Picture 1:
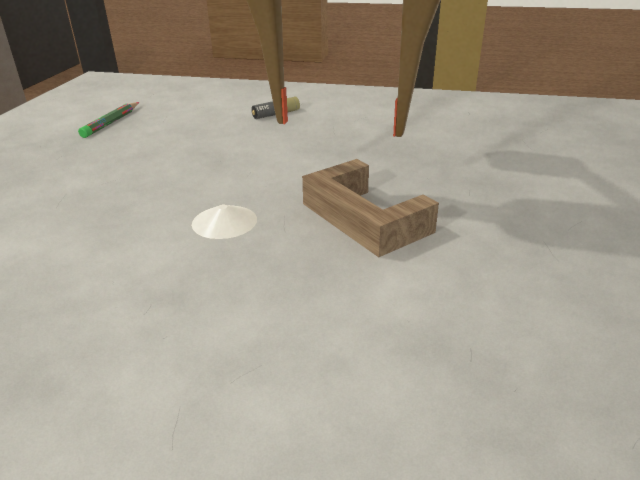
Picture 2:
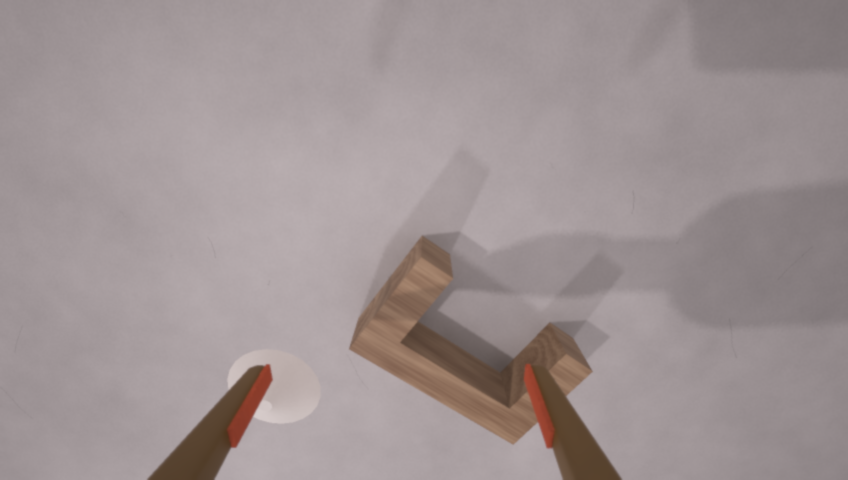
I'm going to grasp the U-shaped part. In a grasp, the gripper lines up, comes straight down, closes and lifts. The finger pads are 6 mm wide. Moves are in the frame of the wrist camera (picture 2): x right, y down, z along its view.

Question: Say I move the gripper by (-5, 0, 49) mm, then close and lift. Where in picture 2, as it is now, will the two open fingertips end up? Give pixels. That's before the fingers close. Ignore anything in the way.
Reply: (304, 334) and (485, 334)

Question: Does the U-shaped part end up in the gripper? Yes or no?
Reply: Yes
